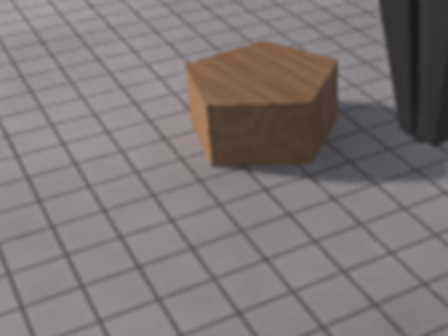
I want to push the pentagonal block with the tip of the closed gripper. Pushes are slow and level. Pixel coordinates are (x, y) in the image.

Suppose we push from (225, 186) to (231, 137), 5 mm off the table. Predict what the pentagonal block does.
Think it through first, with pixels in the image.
In the image, it goes mostly up.
The center of mass is at (262, 102). Projected to the push's height, it's at (263, 115).
The push's line passes left of the center of mass.
Pushing up, left of the center of mass, turns it clockwise.
Answer: It slides, and turns clockwise by about 20° (seen from above).
